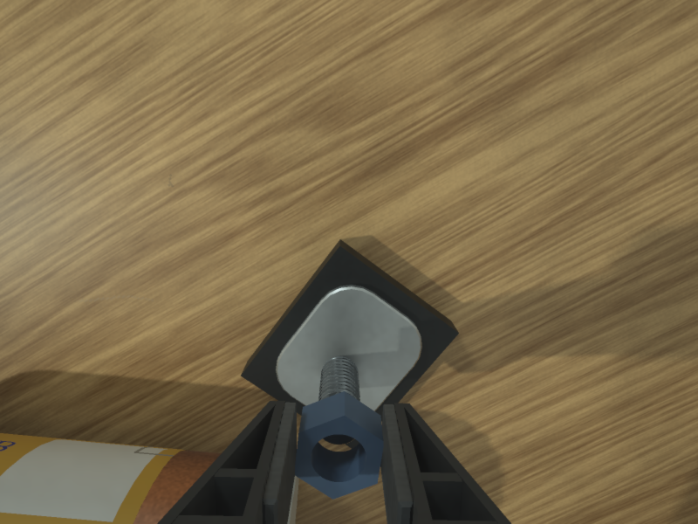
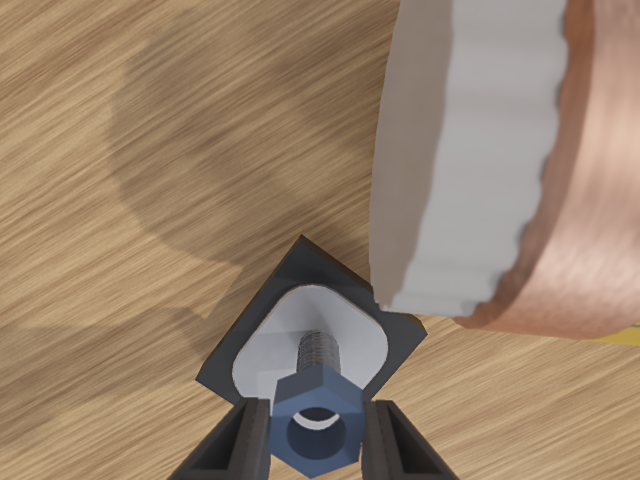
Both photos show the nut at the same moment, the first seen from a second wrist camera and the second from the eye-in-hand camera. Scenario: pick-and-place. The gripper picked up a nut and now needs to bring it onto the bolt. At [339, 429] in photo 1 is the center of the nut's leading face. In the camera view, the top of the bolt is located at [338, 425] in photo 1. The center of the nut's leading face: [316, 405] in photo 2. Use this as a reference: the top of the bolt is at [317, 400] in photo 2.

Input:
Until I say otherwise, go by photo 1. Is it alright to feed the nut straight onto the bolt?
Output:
Yes. It's lined up and straight, so slide it straight on.
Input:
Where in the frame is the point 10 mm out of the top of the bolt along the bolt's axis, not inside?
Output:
[337, 459]
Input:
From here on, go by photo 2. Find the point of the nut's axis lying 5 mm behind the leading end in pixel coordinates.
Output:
[316, 421]
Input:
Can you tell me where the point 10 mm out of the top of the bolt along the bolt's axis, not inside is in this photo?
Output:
[317, 434]
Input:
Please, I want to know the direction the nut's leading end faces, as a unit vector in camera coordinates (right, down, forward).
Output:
[0.00, -0.23, 0.97]
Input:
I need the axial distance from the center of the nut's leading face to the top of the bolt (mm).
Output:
1.4
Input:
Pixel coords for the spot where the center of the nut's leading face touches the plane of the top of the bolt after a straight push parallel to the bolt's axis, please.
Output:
[317, 401]
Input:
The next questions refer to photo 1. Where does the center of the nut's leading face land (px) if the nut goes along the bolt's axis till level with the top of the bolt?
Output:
[339, 425]
